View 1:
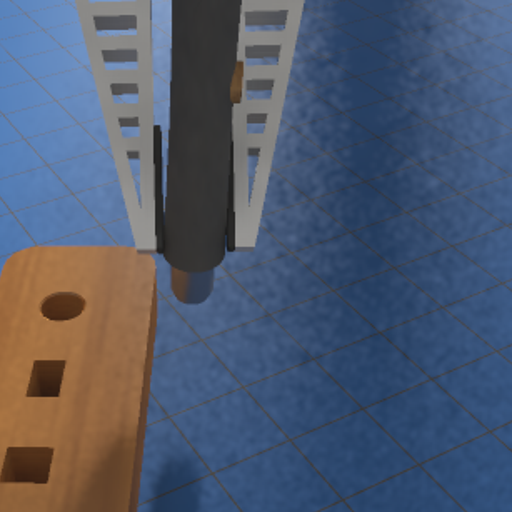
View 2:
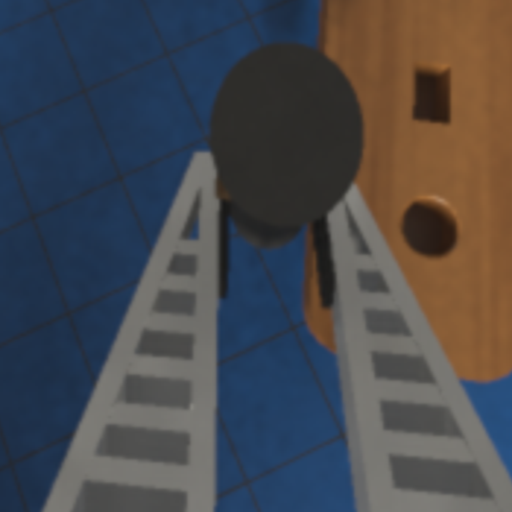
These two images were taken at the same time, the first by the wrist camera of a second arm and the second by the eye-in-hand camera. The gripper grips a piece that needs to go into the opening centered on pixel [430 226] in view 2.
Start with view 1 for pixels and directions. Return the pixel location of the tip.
(191, 294)
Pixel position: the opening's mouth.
(62, 305)
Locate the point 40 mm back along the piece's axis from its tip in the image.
(203, 70)
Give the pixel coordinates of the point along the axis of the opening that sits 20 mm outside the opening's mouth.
(47, 208)
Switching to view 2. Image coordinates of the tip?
(266, 203)
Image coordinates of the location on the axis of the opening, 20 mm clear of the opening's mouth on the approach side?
(471, 218)
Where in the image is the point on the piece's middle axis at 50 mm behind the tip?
(277, 163)
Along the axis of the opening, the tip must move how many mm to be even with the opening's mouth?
2.6 mm
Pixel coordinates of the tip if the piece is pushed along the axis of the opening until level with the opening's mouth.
(265, 204)
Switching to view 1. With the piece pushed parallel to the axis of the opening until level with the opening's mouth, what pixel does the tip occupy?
(191, 306)
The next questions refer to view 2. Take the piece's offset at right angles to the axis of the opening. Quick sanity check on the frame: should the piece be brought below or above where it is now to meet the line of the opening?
Below
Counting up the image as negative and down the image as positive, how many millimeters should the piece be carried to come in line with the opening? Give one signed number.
+3.0 mm
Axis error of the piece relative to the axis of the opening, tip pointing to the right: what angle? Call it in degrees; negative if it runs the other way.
3.4
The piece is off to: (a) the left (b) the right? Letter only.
a
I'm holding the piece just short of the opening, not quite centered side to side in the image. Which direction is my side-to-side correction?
Rightward.
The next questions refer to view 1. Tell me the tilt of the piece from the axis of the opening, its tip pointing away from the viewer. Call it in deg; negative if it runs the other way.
0.0
